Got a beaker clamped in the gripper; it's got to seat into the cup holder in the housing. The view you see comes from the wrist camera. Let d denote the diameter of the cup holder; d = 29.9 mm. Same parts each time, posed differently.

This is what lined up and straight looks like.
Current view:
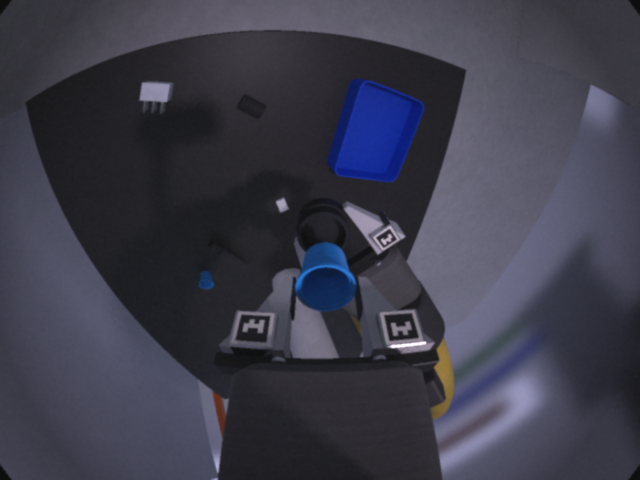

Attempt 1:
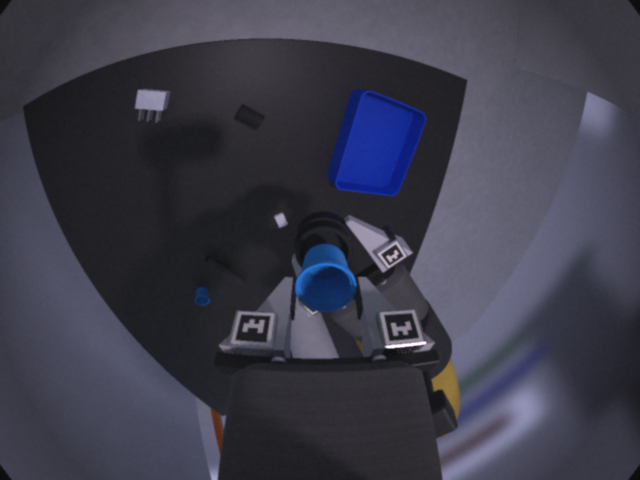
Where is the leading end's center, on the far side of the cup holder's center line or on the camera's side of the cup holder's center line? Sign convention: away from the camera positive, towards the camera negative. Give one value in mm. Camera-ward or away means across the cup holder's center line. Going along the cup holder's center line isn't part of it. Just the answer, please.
-0.2
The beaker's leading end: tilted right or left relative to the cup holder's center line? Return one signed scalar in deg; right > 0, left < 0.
0
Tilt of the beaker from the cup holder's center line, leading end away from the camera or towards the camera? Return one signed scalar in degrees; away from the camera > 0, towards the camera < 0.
0
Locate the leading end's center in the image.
(324, 262)
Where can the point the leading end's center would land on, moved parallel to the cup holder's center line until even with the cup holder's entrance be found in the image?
(324, 253)
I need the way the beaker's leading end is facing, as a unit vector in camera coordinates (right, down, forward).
[0.00, -0.43, 0.90]

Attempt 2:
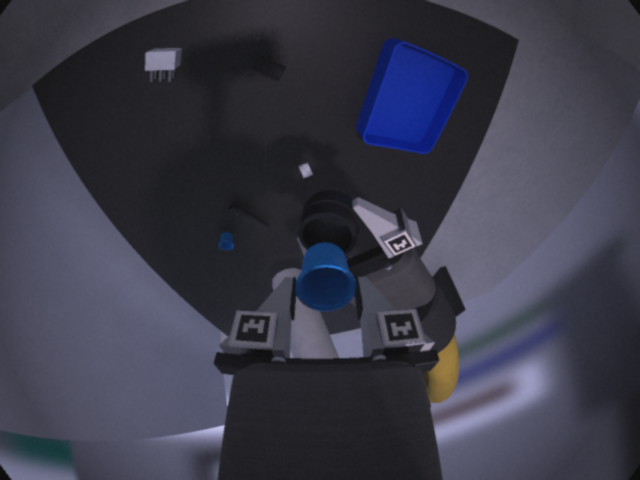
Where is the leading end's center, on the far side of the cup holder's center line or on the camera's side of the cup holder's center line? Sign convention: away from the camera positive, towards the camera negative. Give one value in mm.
5.0
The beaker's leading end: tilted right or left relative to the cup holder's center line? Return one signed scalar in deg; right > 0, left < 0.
-7
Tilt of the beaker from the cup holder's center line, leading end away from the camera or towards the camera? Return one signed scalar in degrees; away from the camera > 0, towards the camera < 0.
13
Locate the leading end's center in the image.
(324, 260)
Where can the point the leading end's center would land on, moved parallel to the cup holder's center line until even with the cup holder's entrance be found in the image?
(327, 244)
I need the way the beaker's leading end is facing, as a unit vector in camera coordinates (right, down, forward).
[-0.01, -0.48, 0.87]

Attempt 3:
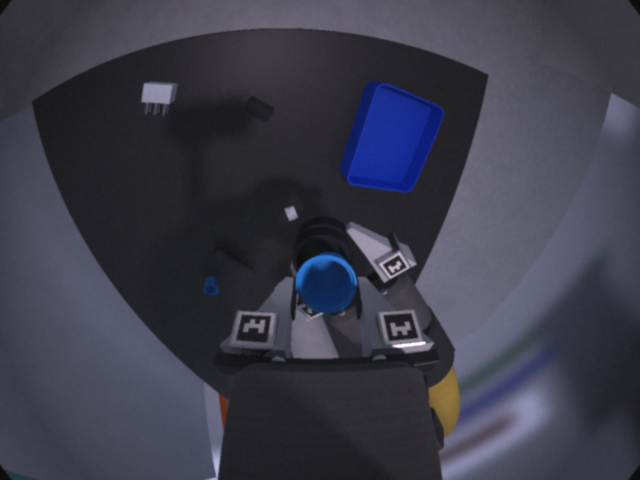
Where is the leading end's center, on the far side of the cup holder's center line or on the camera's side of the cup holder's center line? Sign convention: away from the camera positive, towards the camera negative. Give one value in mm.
3.3
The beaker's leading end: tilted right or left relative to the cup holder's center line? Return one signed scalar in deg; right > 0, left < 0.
3
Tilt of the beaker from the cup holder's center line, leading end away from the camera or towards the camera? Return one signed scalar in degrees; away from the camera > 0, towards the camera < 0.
21
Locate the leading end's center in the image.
(329, 271)
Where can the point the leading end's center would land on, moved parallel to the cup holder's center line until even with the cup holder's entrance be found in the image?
(329, 267)
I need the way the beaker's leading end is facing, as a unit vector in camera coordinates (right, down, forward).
[0.09, -0.13, 0.99]

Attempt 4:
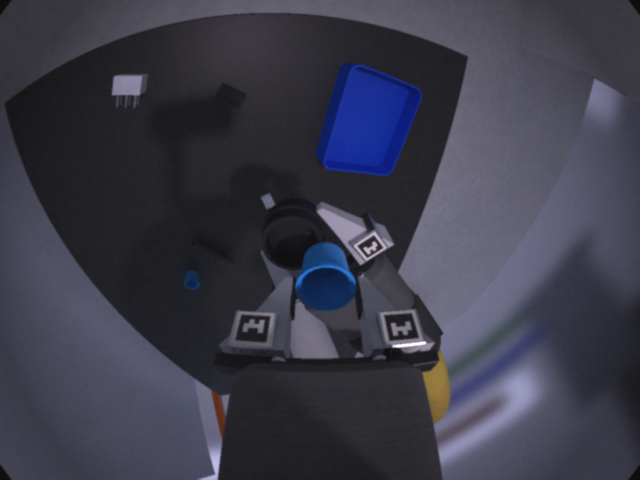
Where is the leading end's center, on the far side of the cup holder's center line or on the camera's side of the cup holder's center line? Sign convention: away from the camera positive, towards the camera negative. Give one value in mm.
7.7
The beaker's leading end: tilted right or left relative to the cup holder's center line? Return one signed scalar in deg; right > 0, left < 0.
0
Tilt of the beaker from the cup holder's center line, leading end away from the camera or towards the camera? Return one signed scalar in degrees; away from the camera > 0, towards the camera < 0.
1
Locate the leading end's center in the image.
(324, 260)
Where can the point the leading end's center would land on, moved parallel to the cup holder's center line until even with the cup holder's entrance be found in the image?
(324, 258)
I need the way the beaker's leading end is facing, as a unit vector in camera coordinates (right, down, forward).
[0.00, -0.49, 0.87]

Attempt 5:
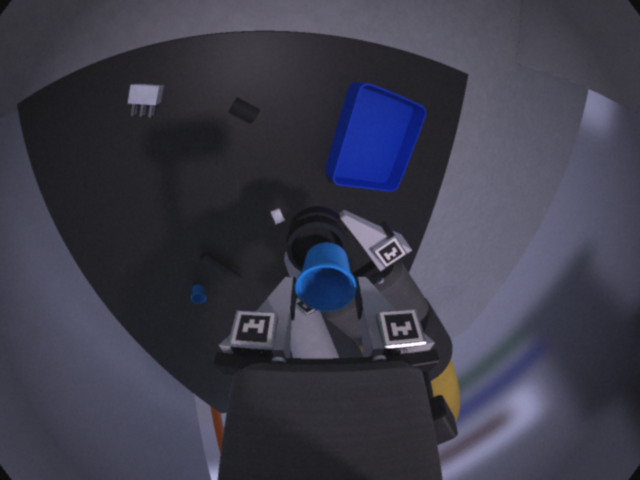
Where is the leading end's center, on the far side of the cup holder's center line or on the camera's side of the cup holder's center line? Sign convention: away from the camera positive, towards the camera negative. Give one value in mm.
4.3
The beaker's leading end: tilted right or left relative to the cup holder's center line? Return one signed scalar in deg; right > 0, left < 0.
3
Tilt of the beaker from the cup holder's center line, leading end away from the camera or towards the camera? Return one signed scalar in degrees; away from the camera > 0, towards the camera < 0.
-3
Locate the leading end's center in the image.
(326, 260)
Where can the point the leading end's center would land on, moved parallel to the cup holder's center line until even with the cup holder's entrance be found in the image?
(326, 257)
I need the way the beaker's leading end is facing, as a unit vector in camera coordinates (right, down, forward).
[0.04, -0.49, 0.87]

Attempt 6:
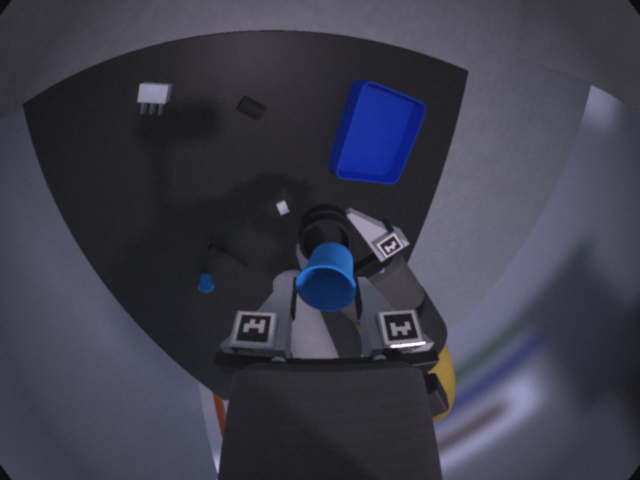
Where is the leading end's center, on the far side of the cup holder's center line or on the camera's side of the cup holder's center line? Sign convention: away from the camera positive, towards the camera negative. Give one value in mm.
-2.5
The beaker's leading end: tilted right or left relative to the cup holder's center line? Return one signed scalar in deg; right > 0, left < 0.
10
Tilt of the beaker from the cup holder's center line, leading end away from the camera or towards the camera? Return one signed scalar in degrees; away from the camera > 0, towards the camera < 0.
0
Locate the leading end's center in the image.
(332, 260)
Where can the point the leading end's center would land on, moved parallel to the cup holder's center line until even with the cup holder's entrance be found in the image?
(330, 240)
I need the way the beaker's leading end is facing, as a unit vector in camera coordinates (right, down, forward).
[0.17, -0.49, 0.85]

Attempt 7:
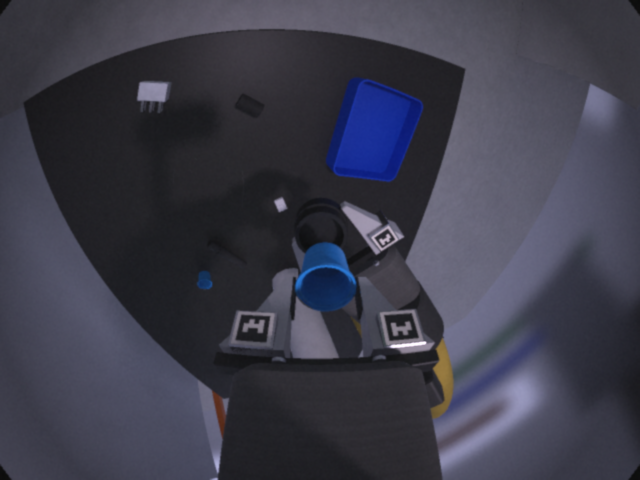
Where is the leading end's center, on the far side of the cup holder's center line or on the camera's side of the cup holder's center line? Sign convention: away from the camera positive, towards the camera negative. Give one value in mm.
0.4
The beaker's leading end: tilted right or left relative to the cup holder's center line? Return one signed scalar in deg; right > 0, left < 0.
0
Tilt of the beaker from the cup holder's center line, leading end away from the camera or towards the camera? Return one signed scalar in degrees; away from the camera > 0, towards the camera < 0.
0
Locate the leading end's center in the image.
(324, 260)
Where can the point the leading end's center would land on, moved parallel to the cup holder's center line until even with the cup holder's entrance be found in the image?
(323, 237)
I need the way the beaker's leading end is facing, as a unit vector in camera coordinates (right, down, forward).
[-0.01, -0.48, 0.87]
